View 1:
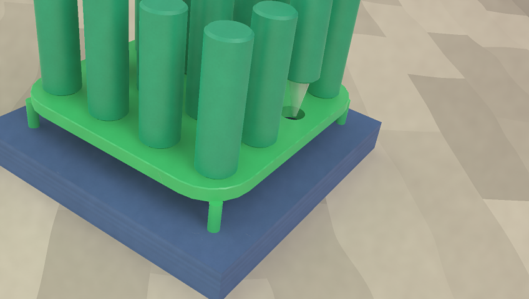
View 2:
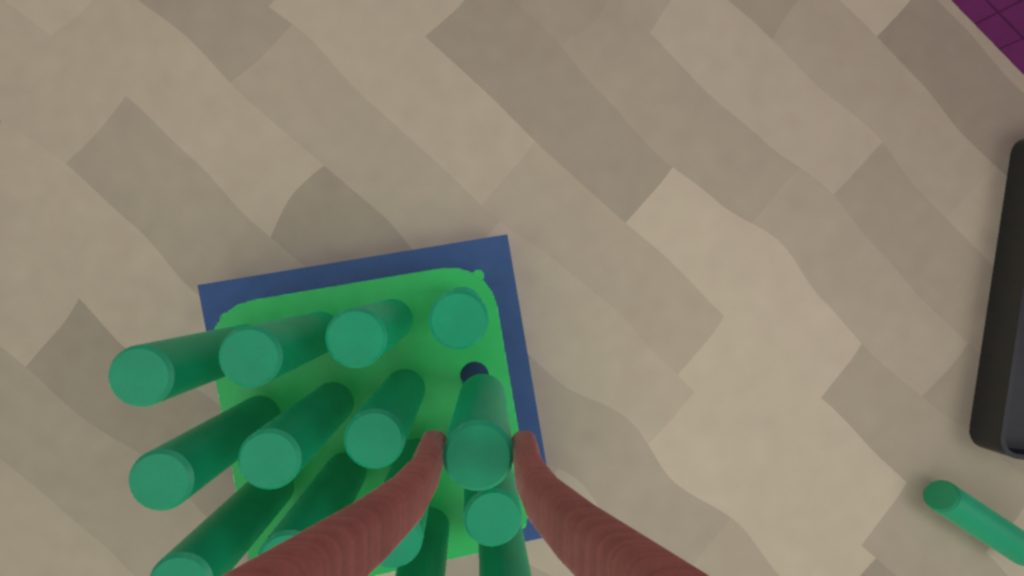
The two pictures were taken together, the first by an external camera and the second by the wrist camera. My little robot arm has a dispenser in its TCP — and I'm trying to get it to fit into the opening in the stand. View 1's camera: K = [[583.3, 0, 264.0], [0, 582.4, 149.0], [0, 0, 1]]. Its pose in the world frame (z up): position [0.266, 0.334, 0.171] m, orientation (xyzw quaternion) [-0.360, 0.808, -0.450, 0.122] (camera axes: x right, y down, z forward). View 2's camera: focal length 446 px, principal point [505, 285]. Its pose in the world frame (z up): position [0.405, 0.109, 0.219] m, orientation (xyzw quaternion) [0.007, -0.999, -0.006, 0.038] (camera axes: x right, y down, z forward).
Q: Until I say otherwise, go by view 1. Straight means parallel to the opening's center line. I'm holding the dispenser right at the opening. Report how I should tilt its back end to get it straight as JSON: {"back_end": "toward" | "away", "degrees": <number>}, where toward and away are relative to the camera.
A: {"back_end": "toward", "degrees": 2}
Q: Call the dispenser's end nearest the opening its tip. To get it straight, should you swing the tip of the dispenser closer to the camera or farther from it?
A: farther
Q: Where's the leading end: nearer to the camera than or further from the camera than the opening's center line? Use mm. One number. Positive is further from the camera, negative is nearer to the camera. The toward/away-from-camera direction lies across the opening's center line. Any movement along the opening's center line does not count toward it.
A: -5
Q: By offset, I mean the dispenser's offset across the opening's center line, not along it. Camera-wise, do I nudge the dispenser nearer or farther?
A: farther
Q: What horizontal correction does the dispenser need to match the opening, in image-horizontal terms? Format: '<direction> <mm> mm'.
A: left 1 mm
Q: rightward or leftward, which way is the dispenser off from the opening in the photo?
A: rightward
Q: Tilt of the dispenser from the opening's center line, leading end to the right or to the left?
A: right
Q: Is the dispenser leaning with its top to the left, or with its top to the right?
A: Top to the left
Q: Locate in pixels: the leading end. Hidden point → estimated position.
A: [294, 115]
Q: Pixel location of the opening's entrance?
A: [292, 112]
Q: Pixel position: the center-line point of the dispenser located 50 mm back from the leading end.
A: [310, 7]
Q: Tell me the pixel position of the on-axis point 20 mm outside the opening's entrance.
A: [299, 73]
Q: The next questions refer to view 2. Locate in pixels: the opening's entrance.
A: [474, 376]
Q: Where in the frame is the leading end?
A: [483, 384]
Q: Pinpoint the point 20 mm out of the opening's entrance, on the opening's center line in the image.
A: [474, 387]
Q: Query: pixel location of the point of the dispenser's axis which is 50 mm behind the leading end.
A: [480, 422]
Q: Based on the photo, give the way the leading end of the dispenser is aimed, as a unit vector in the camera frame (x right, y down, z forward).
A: [-0.03, 0.00, 1.00]
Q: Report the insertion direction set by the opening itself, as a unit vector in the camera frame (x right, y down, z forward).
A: [-0.08, -0.01, 1.00]
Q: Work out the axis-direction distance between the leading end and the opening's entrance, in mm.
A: 2 mm
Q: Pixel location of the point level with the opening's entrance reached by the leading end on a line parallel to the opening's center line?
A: [483, 383]
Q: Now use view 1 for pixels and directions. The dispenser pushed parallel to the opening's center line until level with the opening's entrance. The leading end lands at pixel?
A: [293, 118]
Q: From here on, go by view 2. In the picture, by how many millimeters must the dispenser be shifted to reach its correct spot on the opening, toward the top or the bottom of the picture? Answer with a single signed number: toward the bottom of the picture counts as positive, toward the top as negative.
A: -3 mm
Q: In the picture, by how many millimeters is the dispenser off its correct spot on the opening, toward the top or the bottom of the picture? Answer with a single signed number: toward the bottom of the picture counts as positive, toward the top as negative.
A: +3 mm
